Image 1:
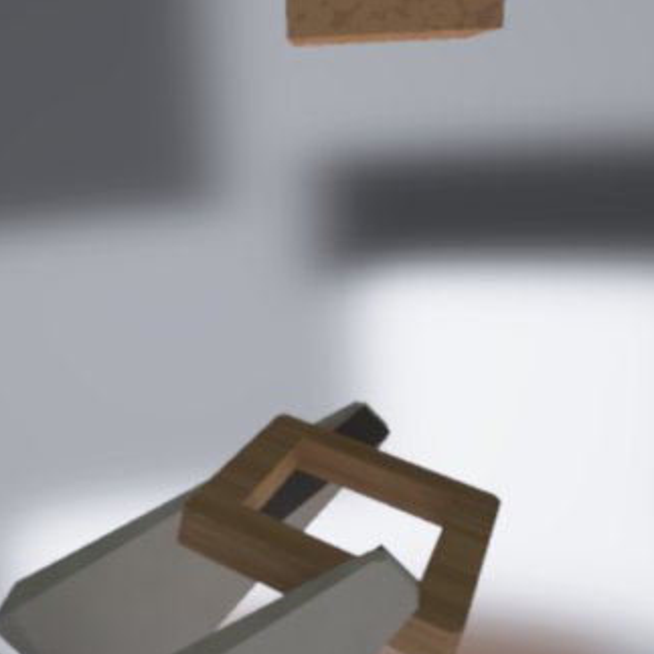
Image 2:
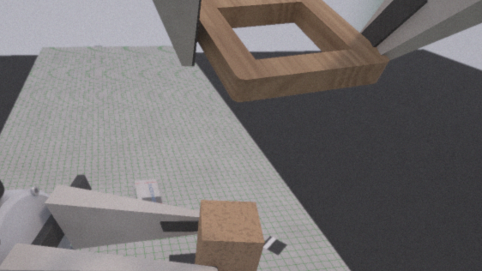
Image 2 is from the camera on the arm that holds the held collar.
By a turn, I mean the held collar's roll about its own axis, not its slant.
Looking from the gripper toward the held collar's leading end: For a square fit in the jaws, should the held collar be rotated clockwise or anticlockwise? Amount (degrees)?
18 degrees clockwise
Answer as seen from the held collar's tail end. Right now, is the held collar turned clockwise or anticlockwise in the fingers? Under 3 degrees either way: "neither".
anticlockwise
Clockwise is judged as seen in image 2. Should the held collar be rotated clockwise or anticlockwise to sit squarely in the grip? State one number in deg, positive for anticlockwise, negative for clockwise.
-18
